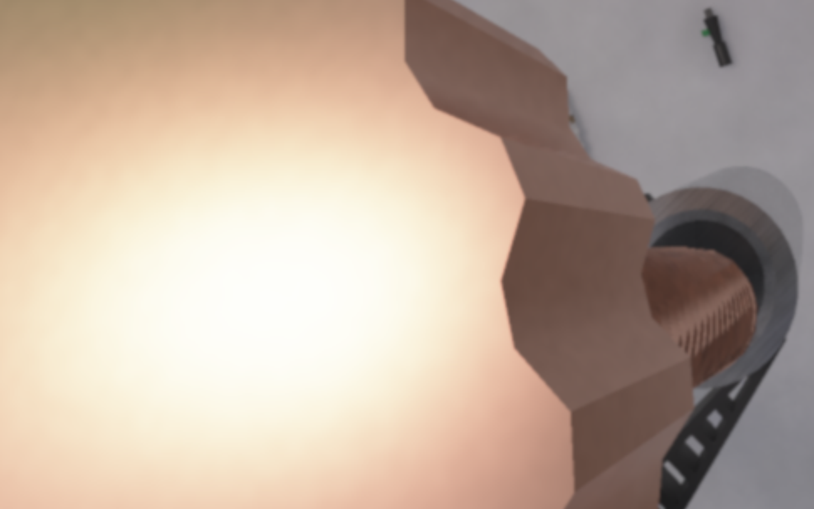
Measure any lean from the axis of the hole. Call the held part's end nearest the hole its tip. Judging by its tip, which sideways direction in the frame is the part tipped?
Right
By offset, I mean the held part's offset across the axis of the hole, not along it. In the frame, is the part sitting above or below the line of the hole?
Below
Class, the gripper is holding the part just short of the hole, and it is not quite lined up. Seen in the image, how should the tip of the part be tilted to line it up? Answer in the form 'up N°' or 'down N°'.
up 8°
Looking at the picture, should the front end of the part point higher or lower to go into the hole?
higher
